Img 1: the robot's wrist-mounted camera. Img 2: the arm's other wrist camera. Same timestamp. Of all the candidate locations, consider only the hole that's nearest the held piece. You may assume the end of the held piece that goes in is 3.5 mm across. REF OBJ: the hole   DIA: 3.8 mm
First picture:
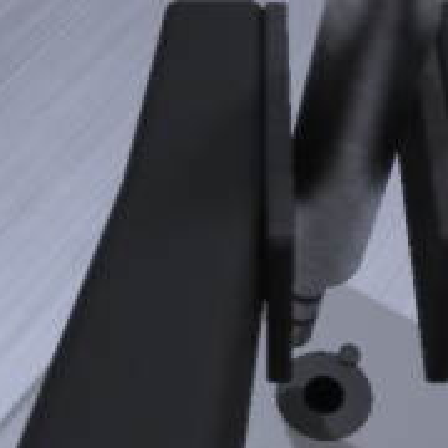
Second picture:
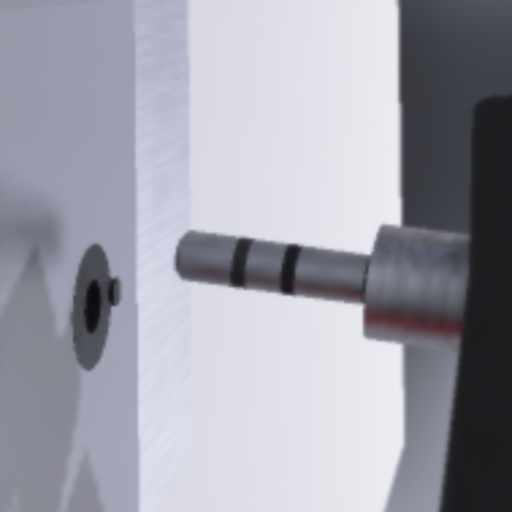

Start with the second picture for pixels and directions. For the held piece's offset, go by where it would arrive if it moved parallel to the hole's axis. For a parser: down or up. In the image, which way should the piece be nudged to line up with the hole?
down
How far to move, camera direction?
1 mm away from the camera.
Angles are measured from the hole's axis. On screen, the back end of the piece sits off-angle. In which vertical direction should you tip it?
Up
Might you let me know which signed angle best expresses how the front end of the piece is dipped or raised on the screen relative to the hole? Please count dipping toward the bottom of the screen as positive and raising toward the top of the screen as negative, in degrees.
-8°
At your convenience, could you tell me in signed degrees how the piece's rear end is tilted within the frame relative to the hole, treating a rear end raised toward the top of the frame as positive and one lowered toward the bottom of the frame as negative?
-8°
